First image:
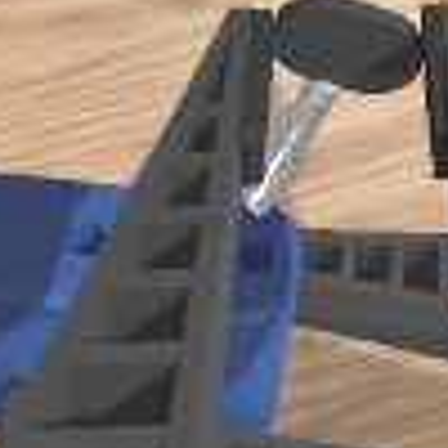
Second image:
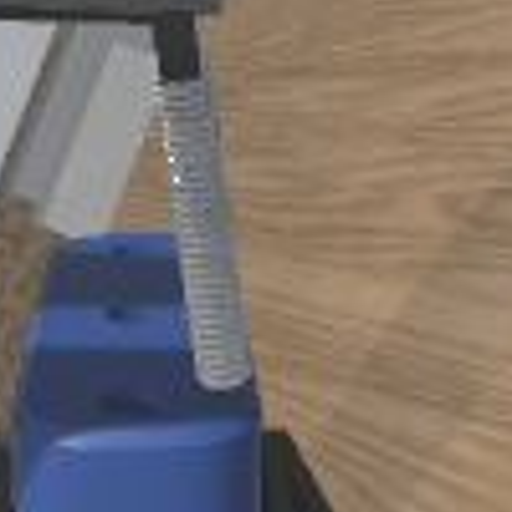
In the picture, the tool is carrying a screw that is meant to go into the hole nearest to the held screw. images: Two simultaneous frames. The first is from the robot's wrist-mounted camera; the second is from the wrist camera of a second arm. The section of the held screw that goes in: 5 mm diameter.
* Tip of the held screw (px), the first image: (256, 199)
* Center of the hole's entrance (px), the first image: (254, 256)
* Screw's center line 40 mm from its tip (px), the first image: (353, 34)
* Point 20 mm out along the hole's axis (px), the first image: (267, 158)
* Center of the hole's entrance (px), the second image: (130, 403)
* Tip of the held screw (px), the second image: (224, 373)
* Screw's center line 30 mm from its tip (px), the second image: (181, 67)
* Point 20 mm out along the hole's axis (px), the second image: (126, 188)
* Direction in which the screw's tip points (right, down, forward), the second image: [0.13, 0.84, 0.52]
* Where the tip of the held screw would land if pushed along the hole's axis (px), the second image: (224, 398)
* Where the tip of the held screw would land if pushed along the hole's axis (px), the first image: (255, 211)

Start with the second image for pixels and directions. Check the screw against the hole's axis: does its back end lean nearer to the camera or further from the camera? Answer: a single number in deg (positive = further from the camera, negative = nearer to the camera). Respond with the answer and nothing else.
-14

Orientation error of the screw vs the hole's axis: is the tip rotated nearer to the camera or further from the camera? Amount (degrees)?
Further, 14 degrees

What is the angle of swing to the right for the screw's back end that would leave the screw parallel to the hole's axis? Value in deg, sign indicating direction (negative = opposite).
7

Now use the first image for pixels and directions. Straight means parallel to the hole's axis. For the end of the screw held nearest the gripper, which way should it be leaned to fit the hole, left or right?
left

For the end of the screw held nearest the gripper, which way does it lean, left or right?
right
